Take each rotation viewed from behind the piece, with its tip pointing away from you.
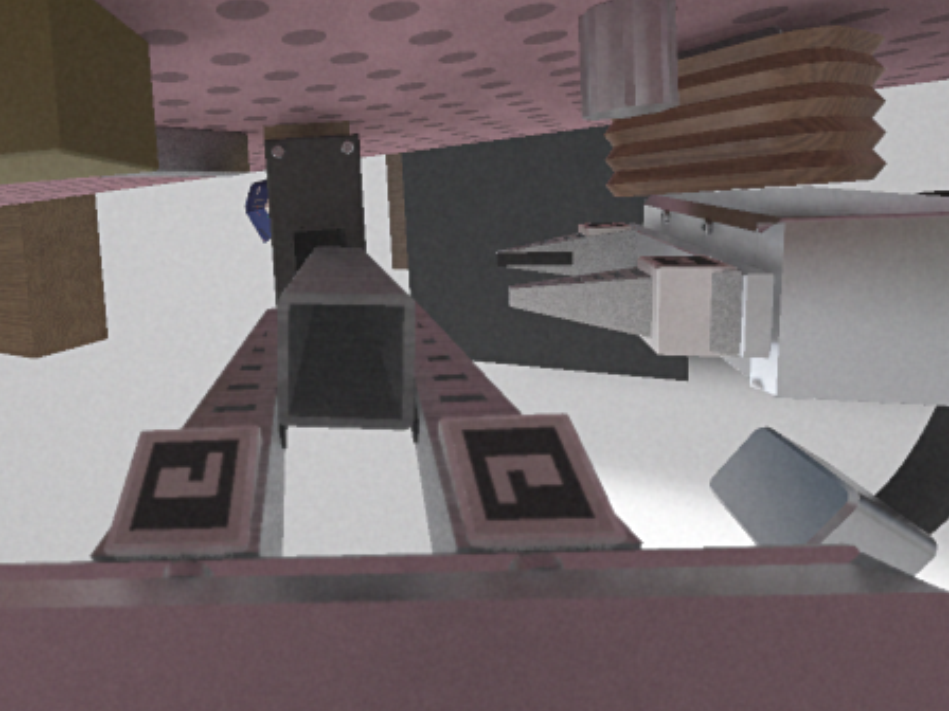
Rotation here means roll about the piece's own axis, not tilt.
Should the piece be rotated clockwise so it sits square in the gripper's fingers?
No
